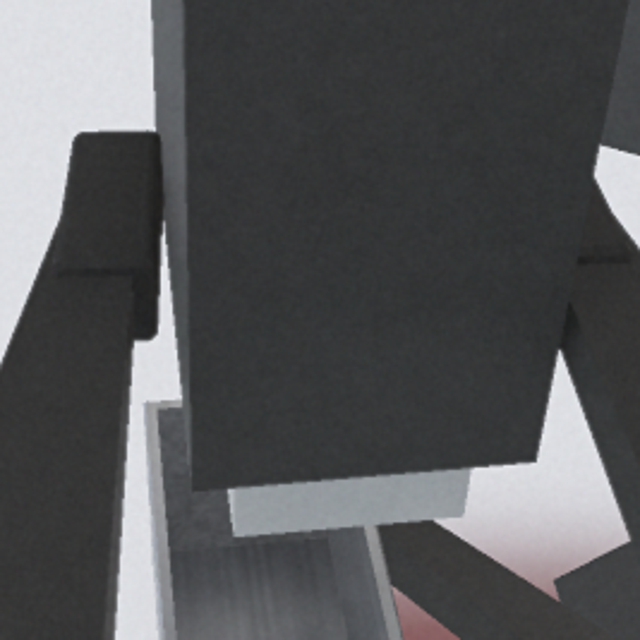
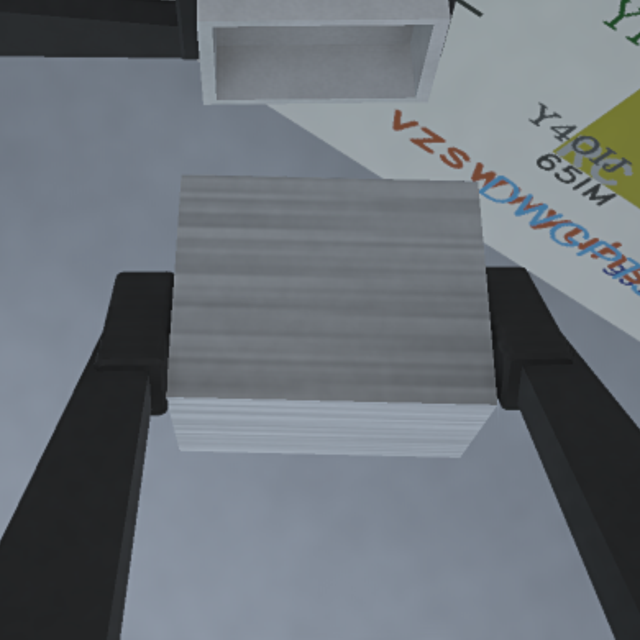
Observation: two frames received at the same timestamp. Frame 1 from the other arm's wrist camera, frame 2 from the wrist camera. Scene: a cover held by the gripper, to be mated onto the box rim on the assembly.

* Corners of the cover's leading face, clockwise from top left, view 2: (181, 173), (478, 179), (446, 259), (191, 253)
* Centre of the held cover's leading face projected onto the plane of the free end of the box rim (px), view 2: (317, 83)
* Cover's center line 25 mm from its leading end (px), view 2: (325, 401)
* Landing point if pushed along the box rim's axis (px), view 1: (270, 377)
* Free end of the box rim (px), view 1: (318, 372)
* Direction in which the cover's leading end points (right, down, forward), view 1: [-0.01, -0.83, -0.56]
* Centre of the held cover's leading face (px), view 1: (265, 527)
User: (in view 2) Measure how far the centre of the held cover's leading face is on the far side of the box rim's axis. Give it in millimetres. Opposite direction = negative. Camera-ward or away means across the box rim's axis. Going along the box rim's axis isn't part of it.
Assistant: 4.3
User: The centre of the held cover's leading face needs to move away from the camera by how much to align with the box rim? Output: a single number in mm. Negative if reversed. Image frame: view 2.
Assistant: -4.3
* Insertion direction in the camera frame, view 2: [-0.02, -0.90, 0.44]
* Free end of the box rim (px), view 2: (319, 64)
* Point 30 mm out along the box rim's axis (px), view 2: (330, 261)
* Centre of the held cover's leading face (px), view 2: (323, 219)
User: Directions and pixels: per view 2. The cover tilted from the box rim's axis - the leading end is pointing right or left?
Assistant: Right
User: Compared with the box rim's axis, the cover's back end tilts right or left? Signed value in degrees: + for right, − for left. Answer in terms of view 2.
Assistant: -2
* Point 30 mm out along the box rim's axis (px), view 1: (306, 572)
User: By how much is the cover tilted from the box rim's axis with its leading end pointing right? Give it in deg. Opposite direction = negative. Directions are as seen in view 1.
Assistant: -1
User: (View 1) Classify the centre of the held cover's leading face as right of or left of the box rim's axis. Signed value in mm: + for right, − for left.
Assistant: -4.3
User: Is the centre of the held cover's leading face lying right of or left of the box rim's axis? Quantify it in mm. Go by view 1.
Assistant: Left, 4.3 mm
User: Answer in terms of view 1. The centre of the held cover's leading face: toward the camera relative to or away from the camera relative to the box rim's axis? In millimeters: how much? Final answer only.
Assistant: Toward, 0.9 mm
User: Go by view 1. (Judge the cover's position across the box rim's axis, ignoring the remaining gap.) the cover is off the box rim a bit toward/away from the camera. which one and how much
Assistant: toward, 0.9 mm
